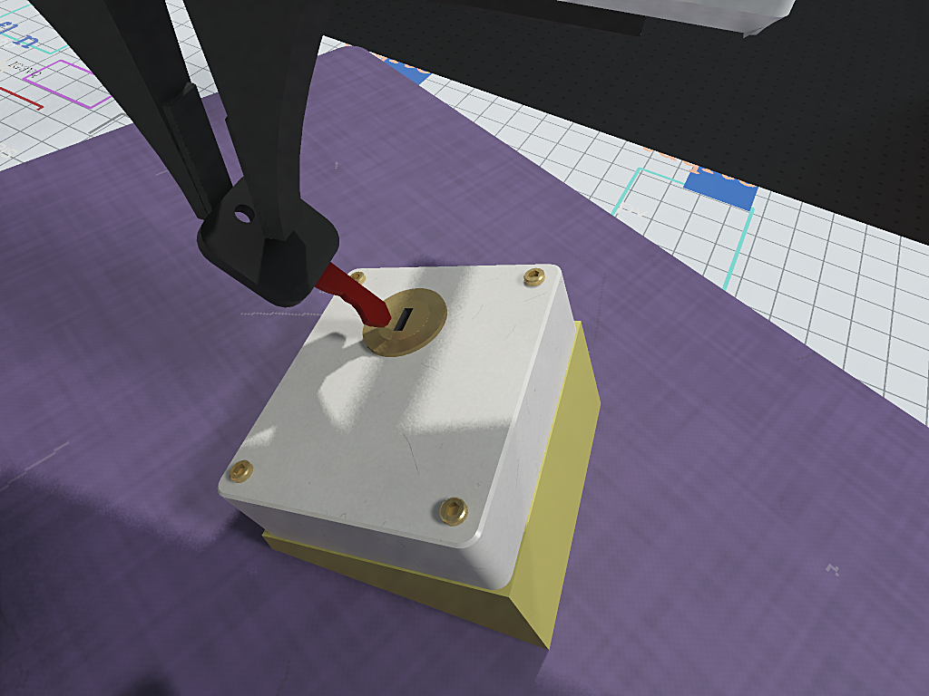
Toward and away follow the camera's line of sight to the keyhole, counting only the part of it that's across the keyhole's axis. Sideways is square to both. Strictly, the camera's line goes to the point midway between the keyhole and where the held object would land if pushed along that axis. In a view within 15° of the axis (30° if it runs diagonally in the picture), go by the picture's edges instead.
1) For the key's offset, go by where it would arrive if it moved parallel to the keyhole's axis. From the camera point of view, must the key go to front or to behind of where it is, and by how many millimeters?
To behind, 0.9 mm

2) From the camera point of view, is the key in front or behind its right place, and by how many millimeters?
In front, 0.9 mm

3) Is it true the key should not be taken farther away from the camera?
No

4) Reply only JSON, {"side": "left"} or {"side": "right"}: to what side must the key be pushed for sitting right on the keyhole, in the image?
{"side": "right"}

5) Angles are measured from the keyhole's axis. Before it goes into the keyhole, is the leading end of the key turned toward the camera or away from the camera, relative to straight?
toward

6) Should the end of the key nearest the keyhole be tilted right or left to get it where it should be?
left

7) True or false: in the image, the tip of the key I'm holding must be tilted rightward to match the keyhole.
False

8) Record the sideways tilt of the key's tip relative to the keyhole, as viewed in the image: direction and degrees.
Right, 22.9°
